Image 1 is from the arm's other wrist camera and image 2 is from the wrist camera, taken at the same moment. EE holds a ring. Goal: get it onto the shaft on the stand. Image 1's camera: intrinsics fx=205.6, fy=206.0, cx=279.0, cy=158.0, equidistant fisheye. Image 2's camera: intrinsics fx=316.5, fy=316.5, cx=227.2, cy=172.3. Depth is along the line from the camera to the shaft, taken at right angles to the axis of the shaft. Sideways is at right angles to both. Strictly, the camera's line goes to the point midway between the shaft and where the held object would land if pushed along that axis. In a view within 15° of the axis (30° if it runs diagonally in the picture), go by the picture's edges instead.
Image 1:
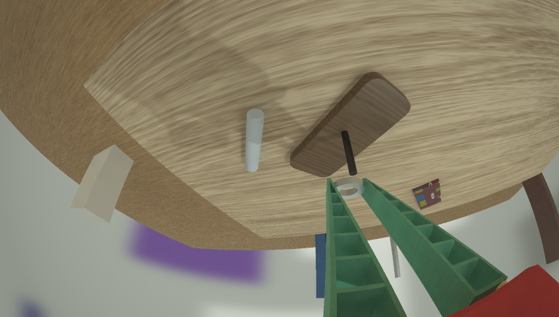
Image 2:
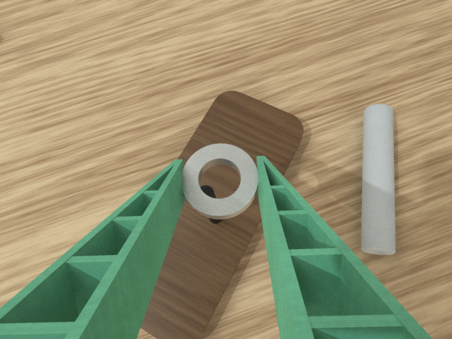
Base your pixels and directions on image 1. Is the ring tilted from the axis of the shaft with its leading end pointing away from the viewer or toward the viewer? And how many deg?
toward, 1 deg

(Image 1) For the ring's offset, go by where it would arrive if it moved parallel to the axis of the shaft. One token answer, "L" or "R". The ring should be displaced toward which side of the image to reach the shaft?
R

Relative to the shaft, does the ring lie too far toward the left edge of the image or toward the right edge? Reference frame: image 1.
It lies too far toward the left edge.
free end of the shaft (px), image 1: (353, 173)
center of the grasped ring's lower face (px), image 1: (347, 185)
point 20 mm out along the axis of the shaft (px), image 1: (357, 195)
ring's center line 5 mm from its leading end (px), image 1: (348, 191)
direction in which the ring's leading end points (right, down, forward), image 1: [0.03, -0.81, 0.58]
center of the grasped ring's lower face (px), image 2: (220, 183)
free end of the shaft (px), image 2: (205, 193)
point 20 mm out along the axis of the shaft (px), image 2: (198, 176)
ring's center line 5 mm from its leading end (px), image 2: (219, 178)
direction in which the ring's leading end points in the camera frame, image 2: [0.05, 0.36, 0.93]
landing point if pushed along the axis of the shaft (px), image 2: (222, 191)
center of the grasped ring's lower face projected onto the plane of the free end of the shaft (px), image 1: (345, 173)

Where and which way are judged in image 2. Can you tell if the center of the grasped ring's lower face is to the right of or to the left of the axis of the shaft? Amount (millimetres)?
right, 6.5 mm

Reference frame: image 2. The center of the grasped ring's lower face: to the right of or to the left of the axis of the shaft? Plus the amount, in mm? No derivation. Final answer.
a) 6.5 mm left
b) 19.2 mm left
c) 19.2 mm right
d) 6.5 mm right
d
